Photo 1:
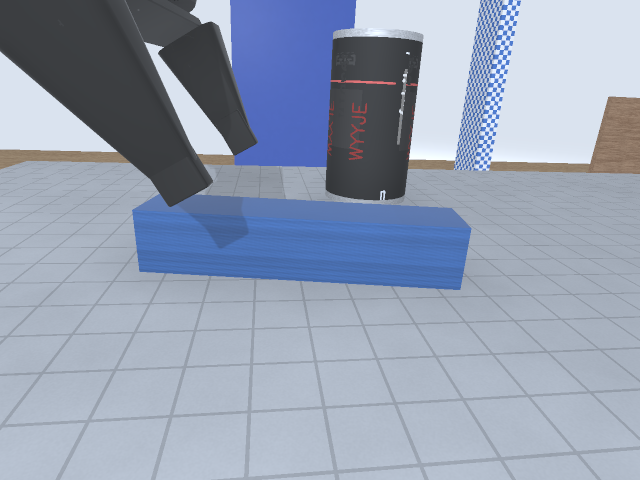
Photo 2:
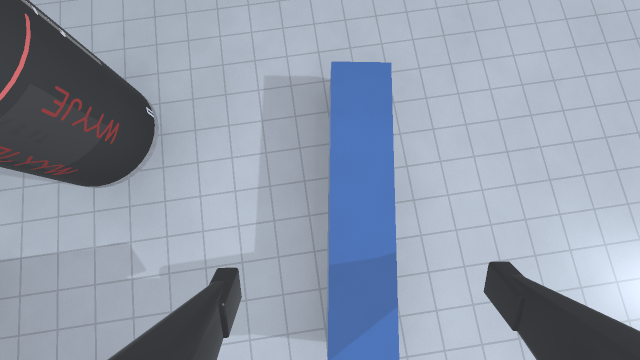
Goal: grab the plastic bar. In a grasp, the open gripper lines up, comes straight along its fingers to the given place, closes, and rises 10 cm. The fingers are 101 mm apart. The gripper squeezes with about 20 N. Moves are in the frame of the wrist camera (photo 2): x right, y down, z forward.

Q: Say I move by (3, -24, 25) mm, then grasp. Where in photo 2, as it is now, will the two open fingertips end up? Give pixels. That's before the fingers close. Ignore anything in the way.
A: (259, 217) and (464, 212)

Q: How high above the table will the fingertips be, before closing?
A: 28 mm

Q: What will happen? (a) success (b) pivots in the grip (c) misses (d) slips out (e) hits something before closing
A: a
